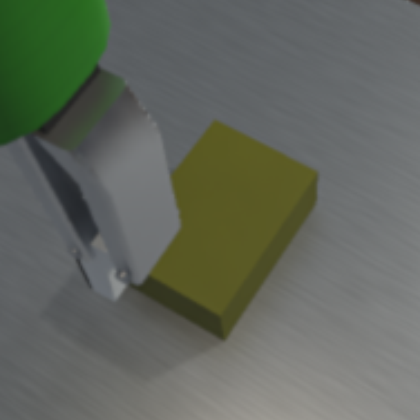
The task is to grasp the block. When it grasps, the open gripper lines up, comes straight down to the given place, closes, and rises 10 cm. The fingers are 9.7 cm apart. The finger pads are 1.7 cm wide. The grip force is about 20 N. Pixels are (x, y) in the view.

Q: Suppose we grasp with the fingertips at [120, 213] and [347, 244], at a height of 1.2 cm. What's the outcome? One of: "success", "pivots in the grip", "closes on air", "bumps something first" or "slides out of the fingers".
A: success
